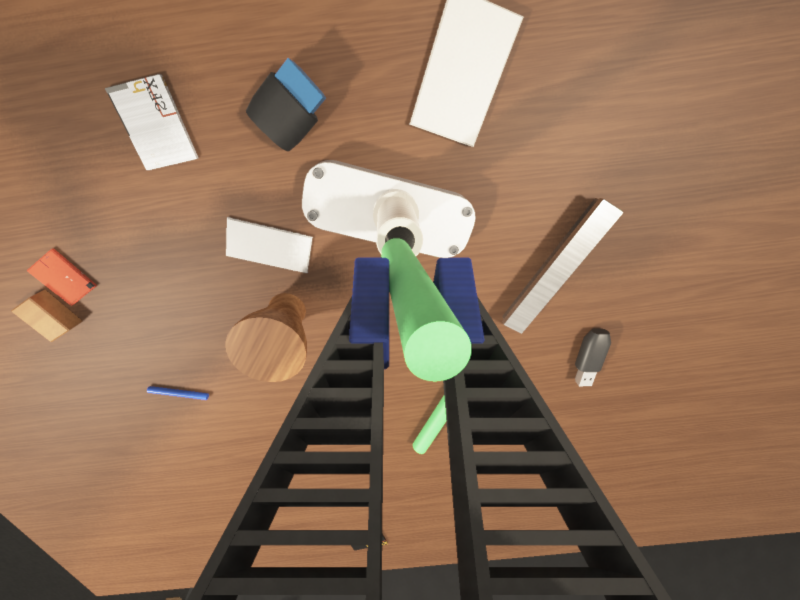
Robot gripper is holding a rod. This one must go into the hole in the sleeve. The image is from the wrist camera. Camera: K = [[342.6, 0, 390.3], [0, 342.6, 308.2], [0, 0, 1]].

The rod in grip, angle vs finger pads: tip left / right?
left
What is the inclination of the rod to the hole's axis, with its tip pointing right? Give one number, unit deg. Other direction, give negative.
-4
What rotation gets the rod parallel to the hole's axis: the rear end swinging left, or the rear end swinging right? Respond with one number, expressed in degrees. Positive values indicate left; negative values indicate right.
4
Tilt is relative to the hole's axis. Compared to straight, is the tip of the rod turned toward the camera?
No
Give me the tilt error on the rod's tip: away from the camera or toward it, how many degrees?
Away from the camera, 7°
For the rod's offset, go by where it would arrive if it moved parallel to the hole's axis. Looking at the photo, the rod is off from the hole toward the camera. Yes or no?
No
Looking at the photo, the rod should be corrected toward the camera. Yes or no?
Yes
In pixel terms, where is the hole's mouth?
[399, 241]
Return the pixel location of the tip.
[395, 253]
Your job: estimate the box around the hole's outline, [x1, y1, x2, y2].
[384, 226, 414, 255]
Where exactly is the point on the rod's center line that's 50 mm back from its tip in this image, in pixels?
[417, 303]
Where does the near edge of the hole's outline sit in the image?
[398, 226]
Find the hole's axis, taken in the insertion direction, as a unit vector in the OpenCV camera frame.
[-0.02, -0.48, 0.88]
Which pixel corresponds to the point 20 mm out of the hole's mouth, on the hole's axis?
[402, 261]
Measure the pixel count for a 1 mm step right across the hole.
2.9
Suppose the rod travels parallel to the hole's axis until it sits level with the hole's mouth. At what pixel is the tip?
[395, 250]
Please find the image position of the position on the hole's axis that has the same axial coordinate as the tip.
[400, 243]
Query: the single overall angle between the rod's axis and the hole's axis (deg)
8°
